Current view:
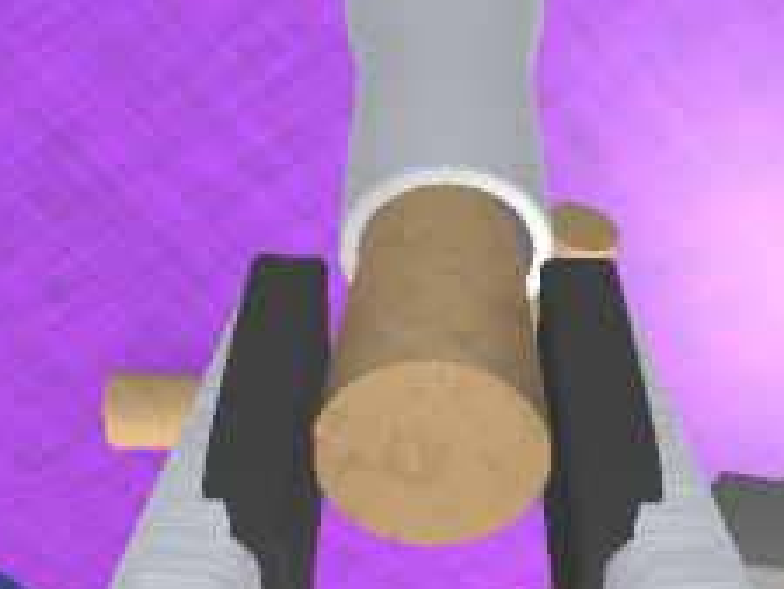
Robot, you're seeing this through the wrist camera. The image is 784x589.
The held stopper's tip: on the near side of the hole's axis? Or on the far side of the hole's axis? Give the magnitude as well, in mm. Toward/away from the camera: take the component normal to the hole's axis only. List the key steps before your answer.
Tip at (441, 254), hole at (446, 254)
Gap along the axis ≈ 2.6 mm
Pushed straight in, it lands at (441, 239)
Its miss has a component of 15.0 px to the near side
Scale that way ≈ 6.98 px/mm
Offset = 15.0 / 6.98 = 2.1 mm
So: 2.1 mm to the near side
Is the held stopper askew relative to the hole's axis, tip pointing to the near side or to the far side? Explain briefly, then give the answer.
If it were straight, the held stopper would be seen about 39° from end-on
It's seen about 29° from end-on
Its tail end leans 39 - 29 = 10° to the near side, so its tip points to the far side
So: Far side
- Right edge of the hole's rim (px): (534, 254)
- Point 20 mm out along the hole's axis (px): (446, 380)
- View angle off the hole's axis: 39°
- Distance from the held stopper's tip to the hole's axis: 2.2 mm
